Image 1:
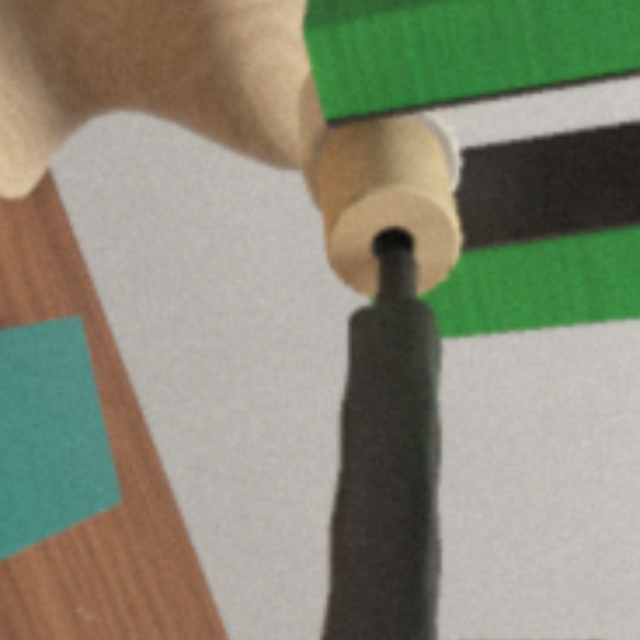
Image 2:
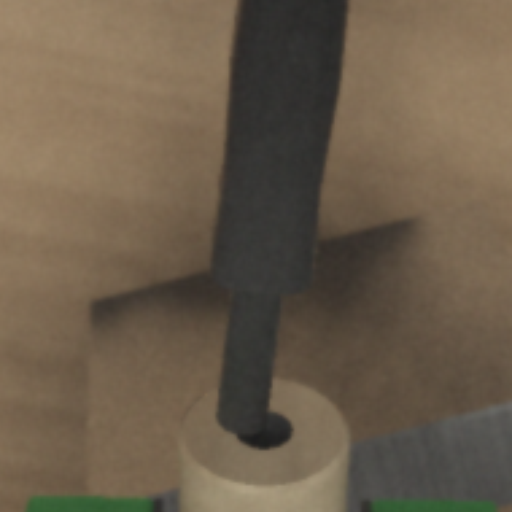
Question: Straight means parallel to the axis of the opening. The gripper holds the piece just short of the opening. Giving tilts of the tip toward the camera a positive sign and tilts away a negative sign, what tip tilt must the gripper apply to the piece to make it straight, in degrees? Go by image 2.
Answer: -5°

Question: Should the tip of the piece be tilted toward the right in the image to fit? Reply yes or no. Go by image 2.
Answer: yes

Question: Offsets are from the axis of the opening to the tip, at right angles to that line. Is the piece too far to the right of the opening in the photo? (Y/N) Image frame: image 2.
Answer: N

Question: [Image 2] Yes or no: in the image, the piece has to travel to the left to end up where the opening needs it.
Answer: No

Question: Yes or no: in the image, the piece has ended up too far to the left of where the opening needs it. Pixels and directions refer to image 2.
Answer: Yes
